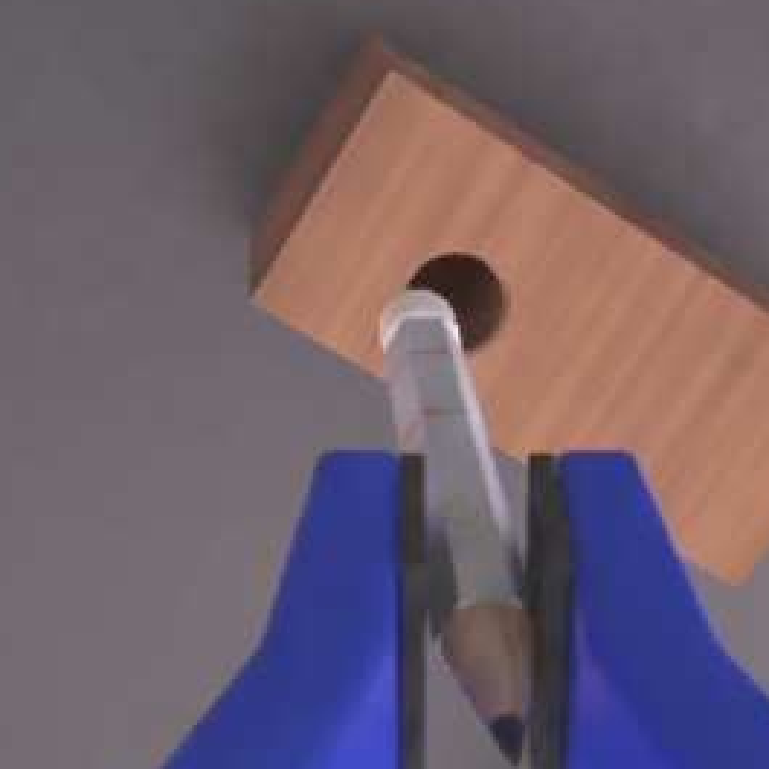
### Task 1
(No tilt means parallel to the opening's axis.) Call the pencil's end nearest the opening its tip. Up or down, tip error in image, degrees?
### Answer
Up 3°
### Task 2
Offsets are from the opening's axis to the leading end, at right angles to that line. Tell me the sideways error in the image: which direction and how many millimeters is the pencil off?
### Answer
Left, 7.1 mm
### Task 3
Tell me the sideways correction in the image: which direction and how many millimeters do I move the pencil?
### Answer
Right, 7.1 mm
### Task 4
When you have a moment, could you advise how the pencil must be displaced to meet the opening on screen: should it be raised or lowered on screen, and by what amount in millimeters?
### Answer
Lowered, 6.2 mm
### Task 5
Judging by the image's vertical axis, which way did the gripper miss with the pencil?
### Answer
Up
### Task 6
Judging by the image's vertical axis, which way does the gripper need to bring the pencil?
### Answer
Down
